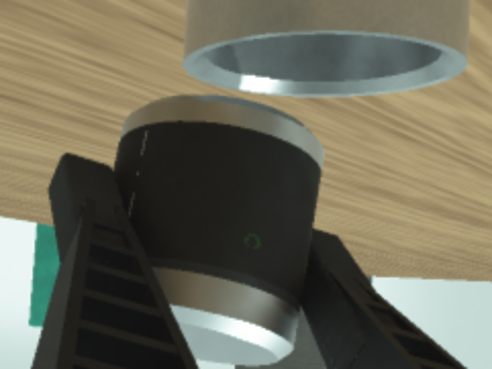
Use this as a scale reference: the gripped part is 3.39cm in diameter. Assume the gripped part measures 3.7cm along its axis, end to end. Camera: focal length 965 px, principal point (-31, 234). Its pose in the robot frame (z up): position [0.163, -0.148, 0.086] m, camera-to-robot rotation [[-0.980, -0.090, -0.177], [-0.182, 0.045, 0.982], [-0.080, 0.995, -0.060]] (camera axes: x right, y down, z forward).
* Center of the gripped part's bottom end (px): (222, 132)
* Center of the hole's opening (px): (318, 68)
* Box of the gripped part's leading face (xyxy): [136, 94, 312, 165]
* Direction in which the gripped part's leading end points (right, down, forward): [0.24, -0.94, 0.24]
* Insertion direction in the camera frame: [0.08, -0.99, 0.06]
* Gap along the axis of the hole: 10 mm
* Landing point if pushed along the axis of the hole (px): (226, 75)

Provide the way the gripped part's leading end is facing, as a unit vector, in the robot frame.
[-0.19, 0.15, -0.97]

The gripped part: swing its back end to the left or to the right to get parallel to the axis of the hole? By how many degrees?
6° right

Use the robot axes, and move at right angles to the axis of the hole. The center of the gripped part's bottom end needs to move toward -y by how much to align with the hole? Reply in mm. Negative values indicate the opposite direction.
+12

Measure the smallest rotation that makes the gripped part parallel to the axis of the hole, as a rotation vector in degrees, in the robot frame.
[-9, -11, 0]

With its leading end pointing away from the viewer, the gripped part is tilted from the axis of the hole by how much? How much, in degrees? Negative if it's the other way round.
+13

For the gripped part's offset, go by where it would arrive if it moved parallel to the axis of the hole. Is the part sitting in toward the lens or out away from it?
out

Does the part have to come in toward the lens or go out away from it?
in
